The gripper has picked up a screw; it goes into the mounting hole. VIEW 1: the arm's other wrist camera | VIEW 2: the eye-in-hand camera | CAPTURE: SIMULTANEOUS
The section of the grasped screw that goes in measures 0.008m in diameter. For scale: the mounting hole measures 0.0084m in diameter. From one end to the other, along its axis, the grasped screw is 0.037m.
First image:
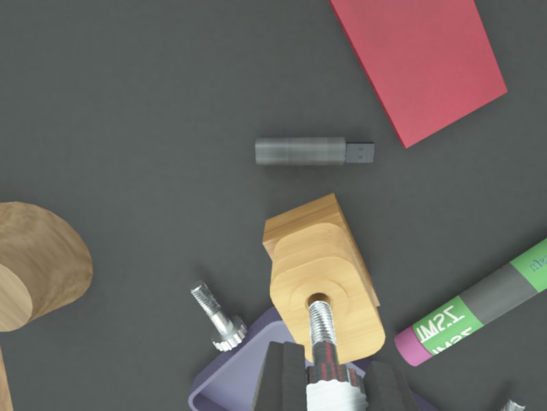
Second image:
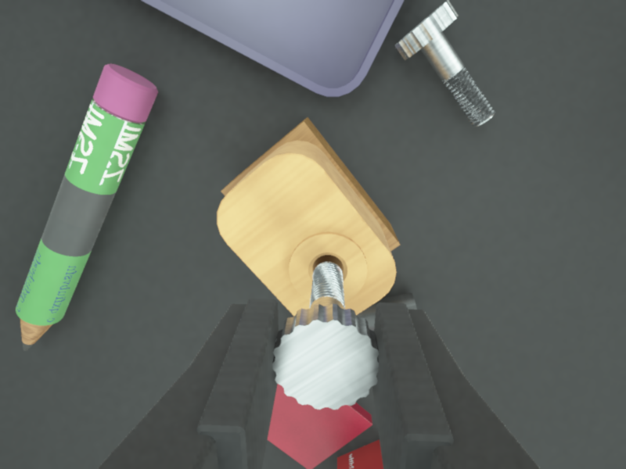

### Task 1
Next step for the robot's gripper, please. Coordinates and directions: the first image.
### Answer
It's lined up and straight, so slide it straight in.
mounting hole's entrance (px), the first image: (319, 304)
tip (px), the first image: (319, 309)
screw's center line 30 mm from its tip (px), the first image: (328, 383)
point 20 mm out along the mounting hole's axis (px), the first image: (323, 347)
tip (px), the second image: (327, 274)
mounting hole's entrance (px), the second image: (327, 270)
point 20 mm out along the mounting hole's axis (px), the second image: (327, 309)
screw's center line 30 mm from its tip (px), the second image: (326, 343)
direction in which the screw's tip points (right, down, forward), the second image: [0.04, -0.34, 0.94]
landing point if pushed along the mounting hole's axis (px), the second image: (327, 270)
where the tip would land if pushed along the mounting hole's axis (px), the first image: (319, 304)

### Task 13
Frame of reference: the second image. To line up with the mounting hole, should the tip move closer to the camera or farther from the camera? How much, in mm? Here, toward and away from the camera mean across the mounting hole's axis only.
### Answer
0.0 mm
